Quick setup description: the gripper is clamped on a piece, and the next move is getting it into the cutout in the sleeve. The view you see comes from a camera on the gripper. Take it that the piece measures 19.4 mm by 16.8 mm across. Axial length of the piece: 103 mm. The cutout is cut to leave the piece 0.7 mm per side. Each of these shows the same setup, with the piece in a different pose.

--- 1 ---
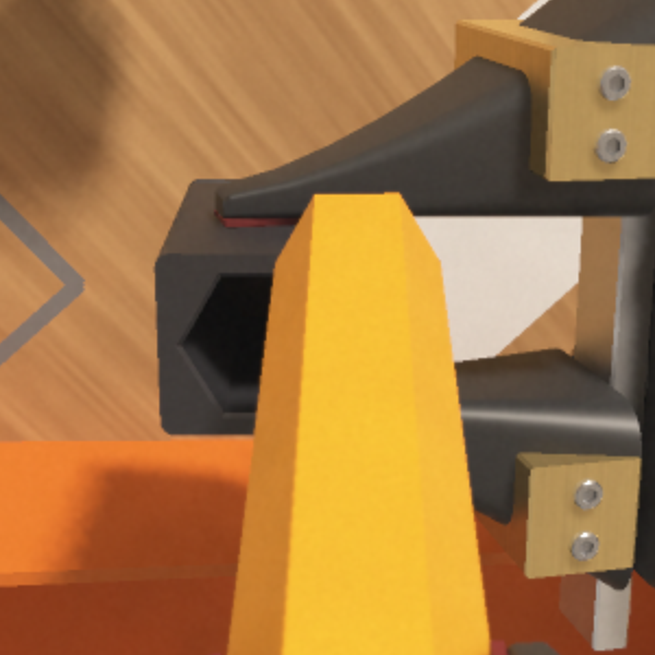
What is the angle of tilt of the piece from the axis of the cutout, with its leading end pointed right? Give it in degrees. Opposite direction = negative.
1
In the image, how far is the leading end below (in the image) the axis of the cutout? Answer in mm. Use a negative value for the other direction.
-13.9
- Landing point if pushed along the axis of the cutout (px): (355, 238)
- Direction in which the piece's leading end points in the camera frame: [-0.03, -0.48, 0.87]

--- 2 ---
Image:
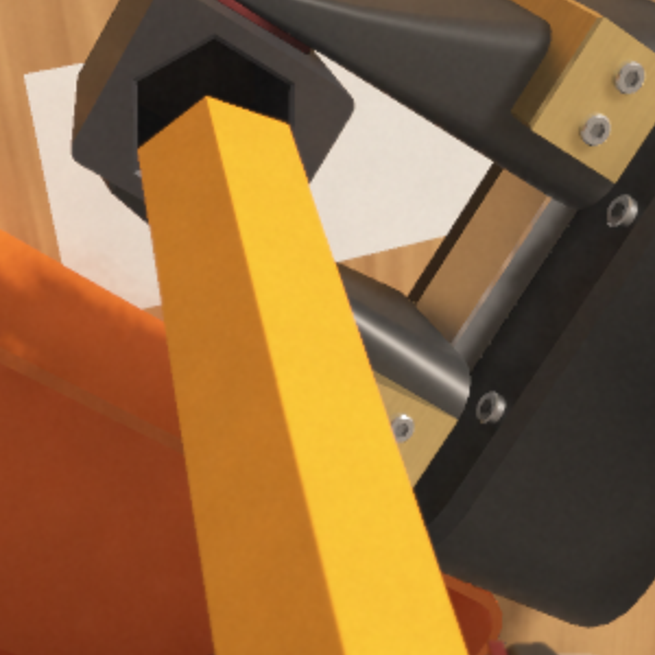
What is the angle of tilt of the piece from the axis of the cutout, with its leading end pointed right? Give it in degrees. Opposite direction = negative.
-2
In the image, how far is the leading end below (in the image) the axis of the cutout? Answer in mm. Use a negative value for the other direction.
2.3
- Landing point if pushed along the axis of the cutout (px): (211, 147)
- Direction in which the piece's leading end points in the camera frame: [-0.21, -0.59, 0.78]

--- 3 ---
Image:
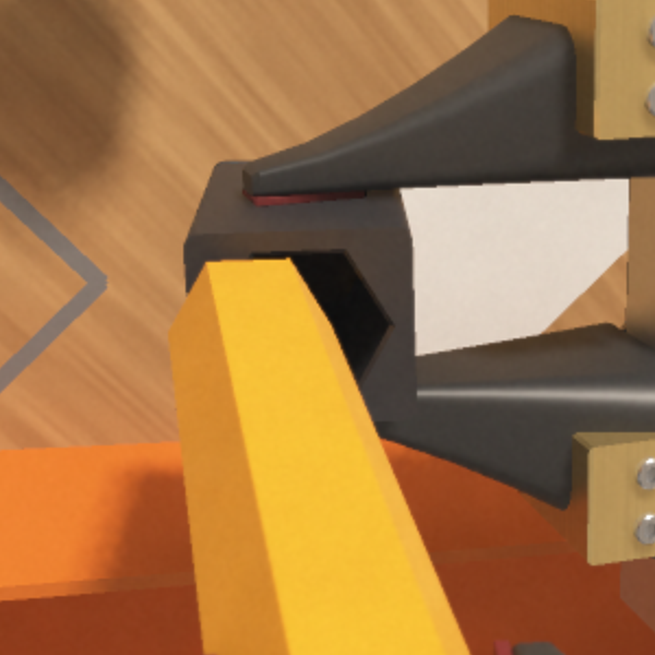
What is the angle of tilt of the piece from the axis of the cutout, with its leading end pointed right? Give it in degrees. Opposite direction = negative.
-8
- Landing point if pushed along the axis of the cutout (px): (250, 326)
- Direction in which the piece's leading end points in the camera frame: [-0.18, -0.39, 0.90]

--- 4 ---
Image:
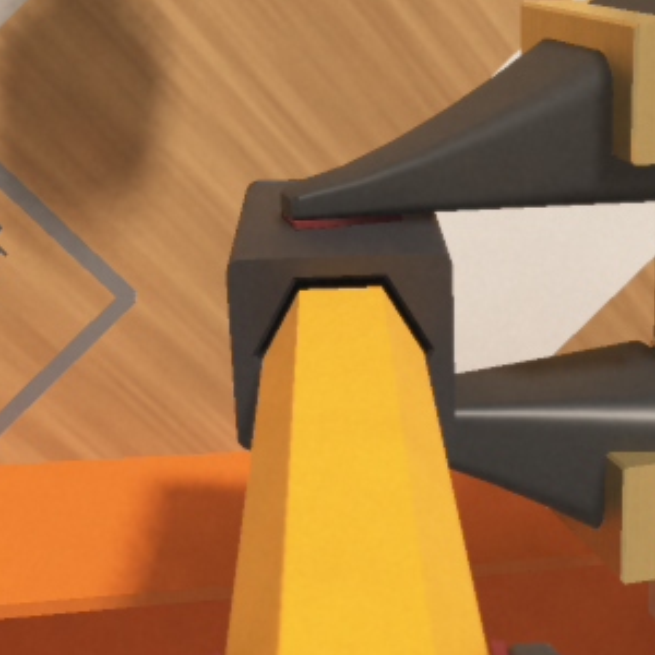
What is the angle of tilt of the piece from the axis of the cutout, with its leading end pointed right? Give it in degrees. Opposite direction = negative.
0
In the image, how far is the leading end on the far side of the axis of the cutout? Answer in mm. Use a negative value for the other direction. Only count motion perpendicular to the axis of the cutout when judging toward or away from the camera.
0.0
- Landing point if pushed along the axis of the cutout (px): (343, 353)
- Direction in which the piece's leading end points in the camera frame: [-0.06, -0.35, 0.93]

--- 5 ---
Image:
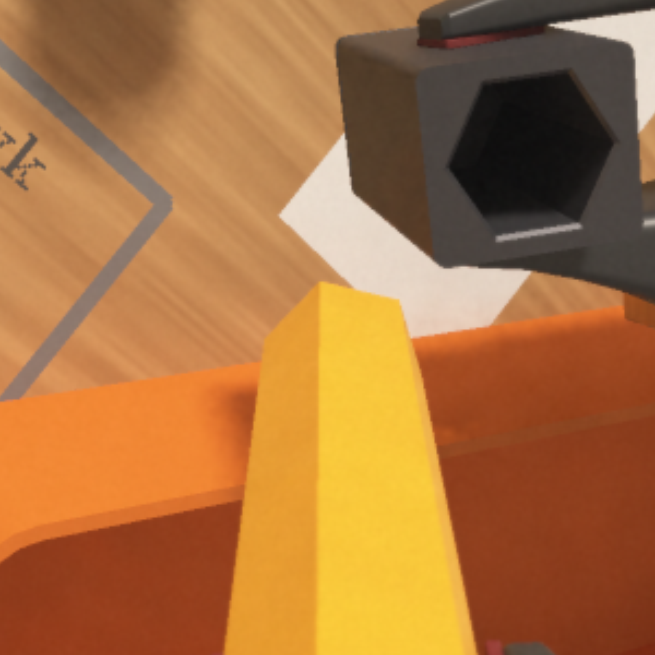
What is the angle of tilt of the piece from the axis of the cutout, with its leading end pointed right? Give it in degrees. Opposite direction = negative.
10
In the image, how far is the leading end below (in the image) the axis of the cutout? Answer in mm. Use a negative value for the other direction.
22.9
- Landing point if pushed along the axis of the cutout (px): (340, 351)
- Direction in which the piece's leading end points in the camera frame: [-0.06, -0.35, 0.93]

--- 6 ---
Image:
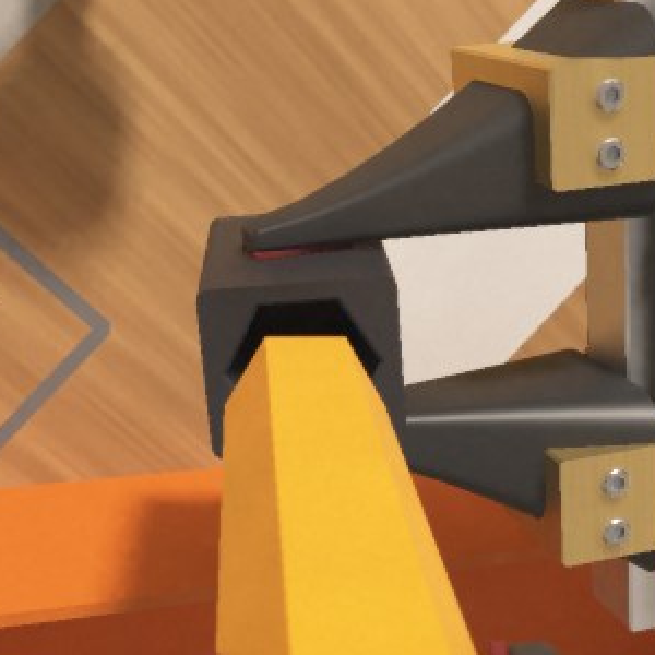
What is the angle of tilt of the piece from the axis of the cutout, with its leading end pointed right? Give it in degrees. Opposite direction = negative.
-1
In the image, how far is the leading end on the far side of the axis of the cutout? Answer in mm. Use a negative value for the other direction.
-2.1
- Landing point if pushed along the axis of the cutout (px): (301, 354)
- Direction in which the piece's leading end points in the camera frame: [-0.11, -0.28, 0.95]

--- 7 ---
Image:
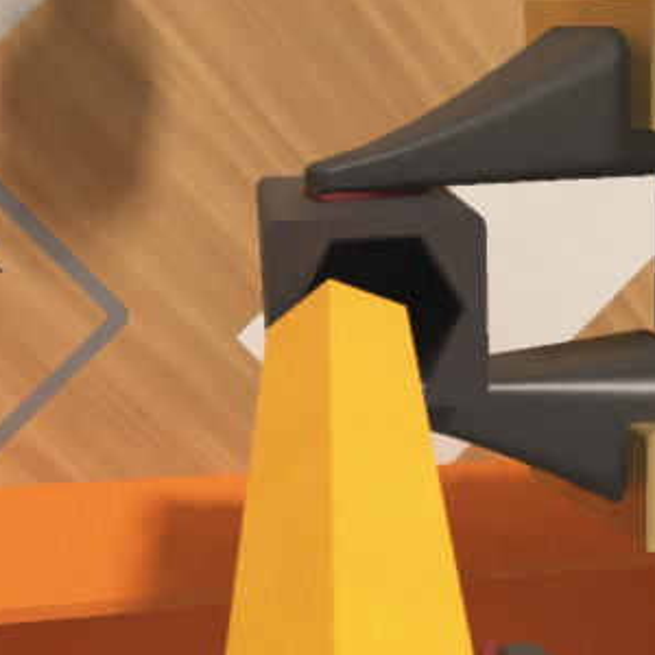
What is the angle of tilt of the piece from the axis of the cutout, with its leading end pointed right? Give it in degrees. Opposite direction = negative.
3
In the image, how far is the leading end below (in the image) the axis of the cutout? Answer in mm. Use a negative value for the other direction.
4.2
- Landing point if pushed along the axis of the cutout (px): (340, 349)
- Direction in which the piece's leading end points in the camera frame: [-0.06, -0.35, 0.93]
